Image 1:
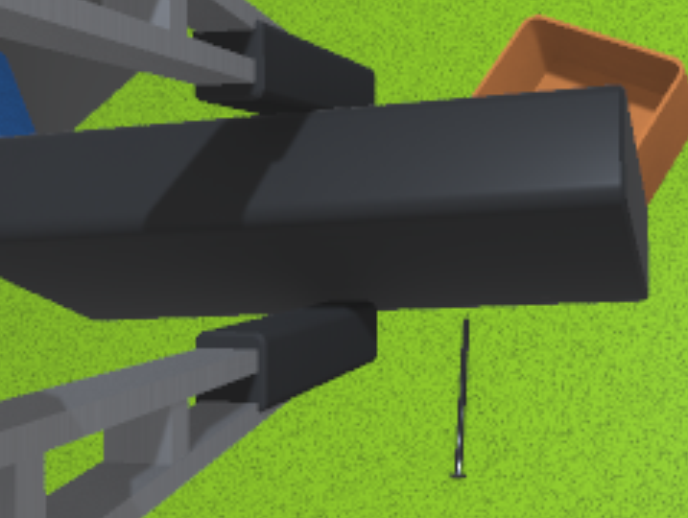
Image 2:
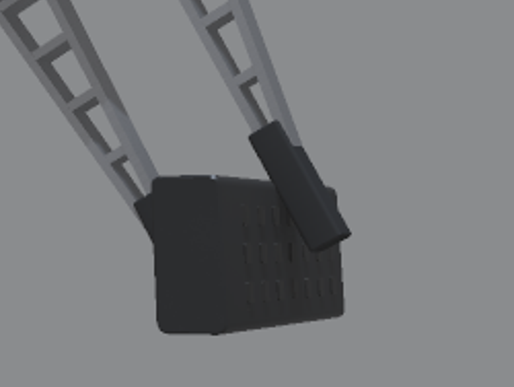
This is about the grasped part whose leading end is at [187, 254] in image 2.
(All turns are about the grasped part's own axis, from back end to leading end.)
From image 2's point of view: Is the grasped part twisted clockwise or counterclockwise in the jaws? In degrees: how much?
clockwise, 26 degrees
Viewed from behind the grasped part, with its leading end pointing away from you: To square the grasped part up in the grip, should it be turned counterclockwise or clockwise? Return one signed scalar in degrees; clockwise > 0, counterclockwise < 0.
26
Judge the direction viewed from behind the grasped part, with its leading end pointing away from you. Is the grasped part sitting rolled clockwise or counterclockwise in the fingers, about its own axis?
counterclockwise
